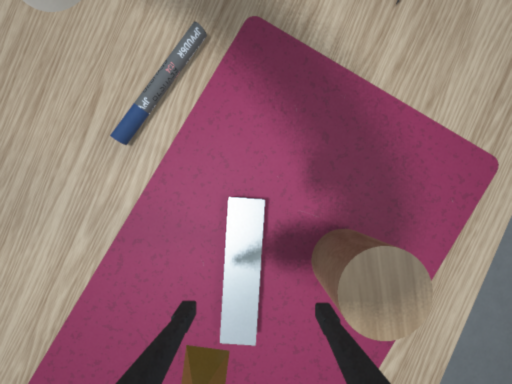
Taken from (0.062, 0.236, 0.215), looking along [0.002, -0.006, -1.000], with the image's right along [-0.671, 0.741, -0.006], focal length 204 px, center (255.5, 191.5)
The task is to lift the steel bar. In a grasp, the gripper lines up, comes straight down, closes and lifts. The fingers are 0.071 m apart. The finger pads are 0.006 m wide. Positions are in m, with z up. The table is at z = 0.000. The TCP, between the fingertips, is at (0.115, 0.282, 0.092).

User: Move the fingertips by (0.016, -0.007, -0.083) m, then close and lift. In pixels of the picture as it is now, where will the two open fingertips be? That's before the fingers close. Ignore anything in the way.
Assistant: (204, 268) and (275, 269)

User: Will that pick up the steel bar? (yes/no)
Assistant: yes

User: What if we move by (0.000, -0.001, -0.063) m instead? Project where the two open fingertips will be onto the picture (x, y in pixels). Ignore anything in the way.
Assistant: (216, 267) and (294, 268)

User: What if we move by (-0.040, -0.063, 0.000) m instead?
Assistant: (164, 188) and (282, 189)

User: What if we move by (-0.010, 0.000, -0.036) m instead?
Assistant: (218, 272) and (309, 273)

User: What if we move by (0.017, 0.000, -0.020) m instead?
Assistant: (188, 310) and (290, 311)

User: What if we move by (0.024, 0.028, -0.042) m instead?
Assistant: (218, 324) and (306, 325)

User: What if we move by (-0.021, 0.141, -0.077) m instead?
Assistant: (341, 345) and (414, 346)

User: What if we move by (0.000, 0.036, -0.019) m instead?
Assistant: (242, 326) and (345, 328)

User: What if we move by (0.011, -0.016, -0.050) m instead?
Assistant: (191, 271) and (275, 272)
